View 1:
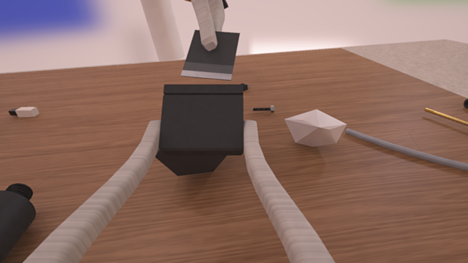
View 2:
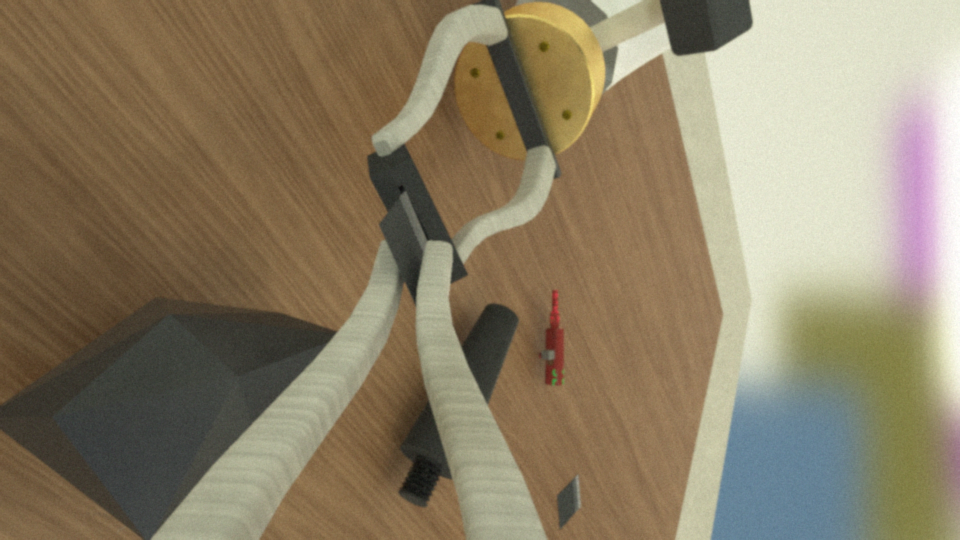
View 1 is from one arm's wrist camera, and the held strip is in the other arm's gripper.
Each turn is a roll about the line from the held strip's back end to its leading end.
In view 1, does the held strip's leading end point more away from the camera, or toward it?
Toward
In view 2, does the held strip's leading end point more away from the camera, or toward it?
Away
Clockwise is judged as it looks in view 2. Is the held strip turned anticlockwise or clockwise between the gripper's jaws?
Anticlockwise
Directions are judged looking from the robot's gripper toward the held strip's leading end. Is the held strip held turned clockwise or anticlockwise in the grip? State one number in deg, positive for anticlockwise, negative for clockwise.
23
